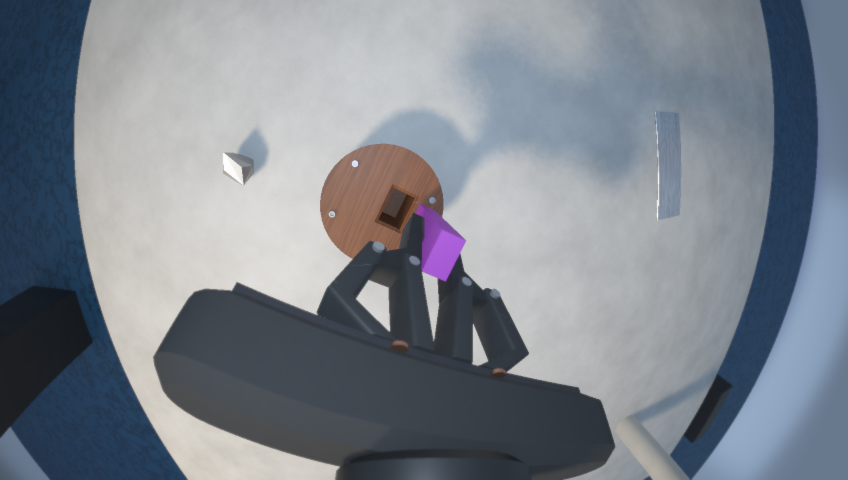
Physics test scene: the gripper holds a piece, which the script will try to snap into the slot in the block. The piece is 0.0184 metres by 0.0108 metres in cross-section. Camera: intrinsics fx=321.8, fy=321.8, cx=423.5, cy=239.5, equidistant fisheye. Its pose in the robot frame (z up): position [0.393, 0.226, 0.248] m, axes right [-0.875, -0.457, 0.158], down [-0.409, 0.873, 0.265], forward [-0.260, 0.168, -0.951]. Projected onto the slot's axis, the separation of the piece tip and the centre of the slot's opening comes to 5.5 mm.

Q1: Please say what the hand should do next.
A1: Tilt the piece's rear end 2 degrees to the right and 2 degrees toward the bottom of the picture, pivoting on its tip. Shift the piece 14.9 mm to the left and 6.6 mm toward the top of the picture. Then guide it straight in.

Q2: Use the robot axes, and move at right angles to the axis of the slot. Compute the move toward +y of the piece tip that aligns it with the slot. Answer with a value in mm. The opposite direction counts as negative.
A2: 1.0

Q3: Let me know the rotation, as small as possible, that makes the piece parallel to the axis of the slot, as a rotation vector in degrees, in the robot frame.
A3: [-1, -3, 0]

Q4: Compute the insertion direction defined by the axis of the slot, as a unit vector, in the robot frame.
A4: [0.00, 0.00, -1.00]
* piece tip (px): [421, 220]
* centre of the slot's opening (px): [396, 209]
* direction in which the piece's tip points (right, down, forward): [-0.12, -0.23, 0.97]
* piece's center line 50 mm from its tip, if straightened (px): [436, 242]
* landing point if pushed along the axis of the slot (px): [420, 218]
